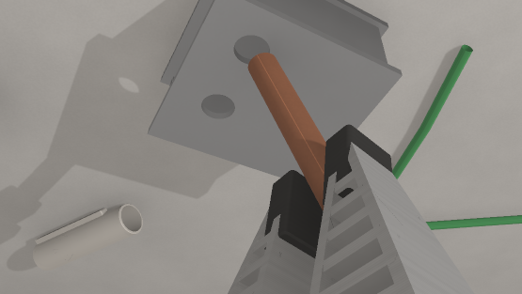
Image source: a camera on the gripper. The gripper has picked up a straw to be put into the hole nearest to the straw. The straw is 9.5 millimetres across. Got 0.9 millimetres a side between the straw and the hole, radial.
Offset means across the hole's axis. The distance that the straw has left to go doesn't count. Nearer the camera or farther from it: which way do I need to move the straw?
Nearer the camera.
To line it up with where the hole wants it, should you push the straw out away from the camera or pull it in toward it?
Pull in
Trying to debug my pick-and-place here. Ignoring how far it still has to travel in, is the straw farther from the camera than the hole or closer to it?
Farther
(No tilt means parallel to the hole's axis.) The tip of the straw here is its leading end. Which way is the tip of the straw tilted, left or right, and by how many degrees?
Left, 20 degrees
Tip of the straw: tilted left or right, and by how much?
Left by 20°
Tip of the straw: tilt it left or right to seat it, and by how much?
Right by 20°
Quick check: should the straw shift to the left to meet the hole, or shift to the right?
It should shift to the left.
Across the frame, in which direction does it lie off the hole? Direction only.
right
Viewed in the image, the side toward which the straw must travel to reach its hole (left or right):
Left
